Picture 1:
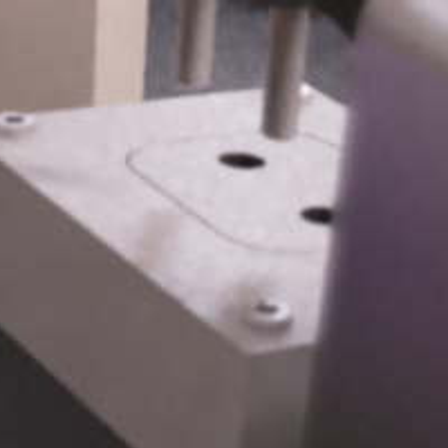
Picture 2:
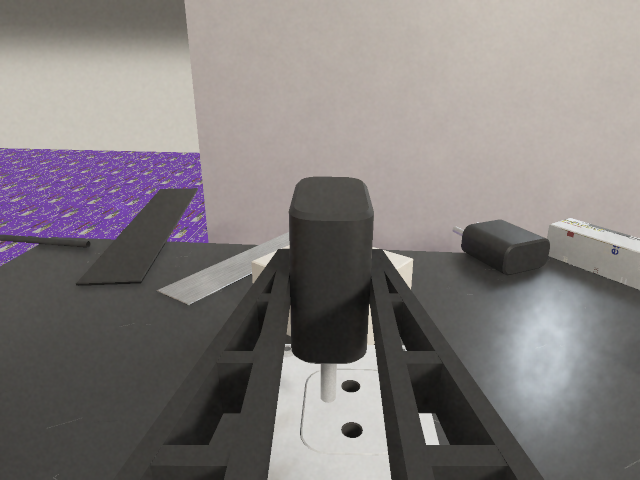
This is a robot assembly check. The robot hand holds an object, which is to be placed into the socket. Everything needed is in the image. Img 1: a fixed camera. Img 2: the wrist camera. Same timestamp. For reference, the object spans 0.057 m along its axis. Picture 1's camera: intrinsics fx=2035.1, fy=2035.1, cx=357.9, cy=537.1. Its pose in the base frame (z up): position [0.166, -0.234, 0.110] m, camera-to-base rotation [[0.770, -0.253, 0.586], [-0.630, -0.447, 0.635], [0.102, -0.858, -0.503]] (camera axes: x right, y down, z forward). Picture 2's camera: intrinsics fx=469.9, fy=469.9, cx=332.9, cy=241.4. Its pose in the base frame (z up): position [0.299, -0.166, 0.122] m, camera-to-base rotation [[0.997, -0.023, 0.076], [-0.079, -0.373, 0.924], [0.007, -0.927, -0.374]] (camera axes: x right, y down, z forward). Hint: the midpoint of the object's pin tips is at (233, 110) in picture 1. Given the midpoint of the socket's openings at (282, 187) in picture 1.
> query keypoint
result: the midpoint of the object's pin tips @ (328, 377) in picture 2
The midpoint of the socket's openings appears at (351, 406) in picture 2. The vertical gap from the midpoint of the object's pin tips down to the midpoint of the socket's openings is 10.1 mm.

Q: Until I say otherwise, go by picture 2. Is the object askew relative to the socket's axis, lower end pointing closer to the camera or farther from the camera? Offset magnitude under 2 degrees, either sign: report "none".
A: none
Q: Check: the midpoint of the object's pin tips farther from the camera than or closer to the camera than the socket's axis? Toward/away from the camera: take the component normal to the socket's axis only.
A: Farther
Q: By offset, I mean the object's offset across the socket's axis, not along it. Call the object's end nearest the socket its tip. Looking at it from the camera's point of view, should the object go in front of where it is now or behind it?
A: front
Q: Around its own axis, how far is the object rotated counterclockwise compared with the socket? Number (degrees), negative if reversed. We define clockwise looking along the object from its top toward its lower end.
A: 1
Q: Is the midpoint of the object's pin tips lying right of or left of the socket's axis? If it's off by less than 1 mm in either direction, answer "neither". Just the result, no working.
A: Left
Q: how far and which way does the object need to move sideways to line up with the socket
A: 7.1 mm right
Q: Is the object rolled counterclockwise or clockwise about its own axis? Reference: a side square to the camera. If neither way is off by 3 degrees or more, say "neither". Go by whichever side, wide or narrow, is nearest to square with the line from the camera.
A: neither
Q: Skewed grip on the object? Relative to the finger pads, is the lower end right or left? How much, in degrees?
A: 1 degree left
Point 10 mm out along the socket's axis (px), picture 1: (289, 107)
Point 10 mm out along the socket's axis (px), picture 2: (352, 379)
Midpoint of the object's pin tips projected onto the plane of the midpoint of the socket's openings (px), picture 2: (328, 404)
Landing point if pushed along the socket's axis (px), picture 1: (227, 191)
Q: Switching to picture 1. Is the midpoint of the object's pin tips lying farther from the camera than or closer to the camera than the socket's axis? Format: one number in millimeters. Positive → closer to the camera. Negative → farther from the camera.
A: 3.1
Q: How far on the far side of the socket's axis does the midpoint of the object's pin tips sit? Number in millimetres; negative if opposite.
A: -3.1
